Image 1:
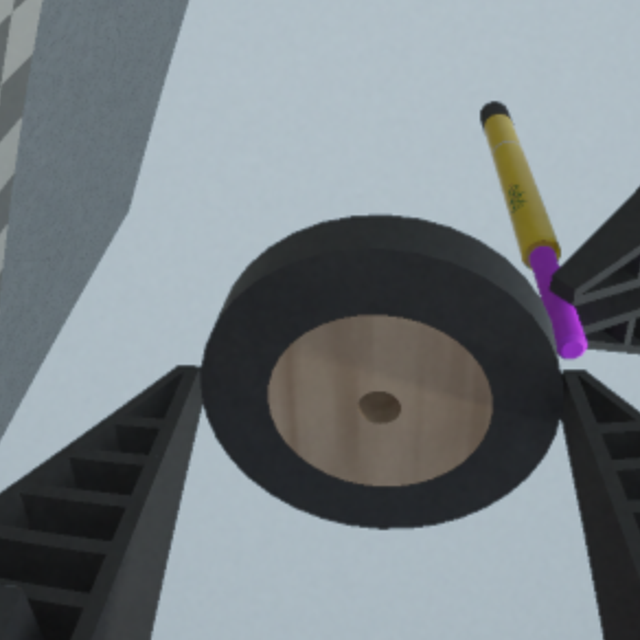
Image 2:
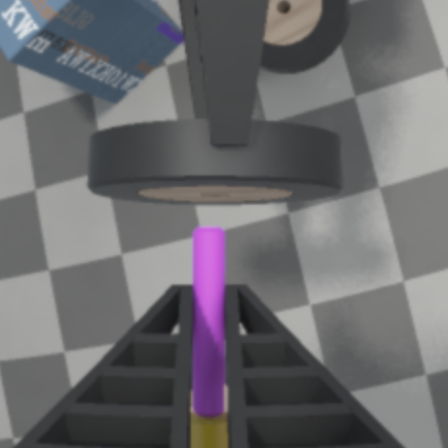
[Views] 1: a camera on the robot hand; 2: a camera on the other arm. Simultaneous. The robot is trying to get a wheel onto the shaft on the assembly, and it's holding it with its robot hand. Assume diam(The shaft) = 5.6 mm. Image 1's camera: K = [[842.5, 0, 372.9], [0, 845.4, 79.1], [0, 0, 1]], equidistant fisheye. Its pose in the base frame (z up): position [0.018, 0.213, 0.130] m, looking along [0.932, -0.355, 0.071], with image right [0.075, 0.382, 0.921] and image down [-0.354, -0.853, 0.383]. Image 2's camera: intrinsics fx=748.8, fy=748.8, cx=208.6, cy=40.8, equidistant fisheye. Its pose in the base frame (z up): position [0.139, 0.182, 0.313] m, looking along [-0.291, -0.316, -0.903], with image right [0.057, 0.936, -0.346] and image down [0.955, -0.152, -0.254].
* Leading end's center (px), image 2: [215, 194]
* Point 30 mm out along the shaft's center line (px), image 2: [209, 58]
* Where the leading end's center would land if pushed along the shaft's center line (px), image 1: [384, 340]
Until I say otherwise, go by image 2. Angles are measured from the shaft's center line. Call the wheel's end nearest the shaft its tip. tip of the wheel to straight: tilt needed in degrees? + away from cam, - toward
+4°
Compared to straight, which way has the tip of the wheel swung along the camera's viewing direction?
Toward the camera
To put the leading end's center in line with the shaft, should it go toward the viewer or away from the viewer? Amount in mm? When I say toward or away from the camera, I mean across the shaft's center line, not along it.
33 mm toward
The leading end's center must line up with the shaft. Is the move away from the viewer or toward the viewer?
Toward
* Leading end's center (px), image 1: [384, 364]
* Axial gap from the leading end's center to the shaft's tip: 7 mm
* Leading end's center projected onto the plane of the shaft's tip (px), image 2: [215, 225]
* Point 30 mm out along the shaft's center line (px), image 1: [609, 468]
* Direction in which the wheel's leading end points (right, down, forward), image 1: [0.08, -0.30, 0.95]
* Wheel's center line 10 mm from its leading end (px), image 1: [380, 402]
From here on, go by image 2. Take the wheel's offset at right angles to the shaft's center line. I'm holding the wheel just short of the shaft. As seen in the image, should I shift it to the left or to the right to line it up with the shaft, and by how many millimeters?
To the left, 1 mm
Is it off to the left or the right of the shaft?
right
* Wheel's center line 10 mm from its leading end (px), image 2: [215, 149]
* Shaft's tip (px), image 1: [572, 350]
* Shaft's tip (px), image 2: [209, 226]
